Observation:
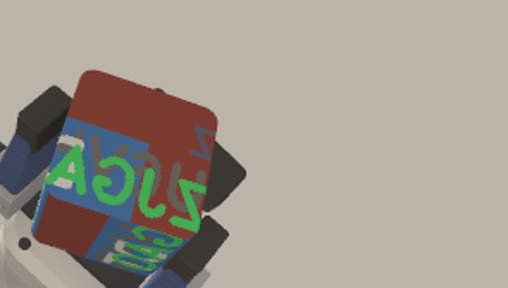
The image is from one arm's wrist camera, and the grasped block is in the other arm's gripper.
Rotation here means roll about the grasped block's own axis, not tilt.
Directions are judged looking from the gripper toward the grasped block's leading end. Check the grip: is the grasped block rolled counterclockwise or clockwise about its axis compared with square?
Clockwise
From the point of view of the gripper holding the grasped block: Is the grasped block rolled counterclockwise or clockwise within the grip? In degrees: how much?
Clockwise, 26 degrees
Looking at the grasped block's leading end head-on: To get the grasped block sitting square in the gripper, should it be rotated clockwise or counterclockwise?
Clockwise
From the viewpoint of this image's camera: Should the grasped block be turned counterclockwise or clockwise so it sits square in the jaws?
Clockwise
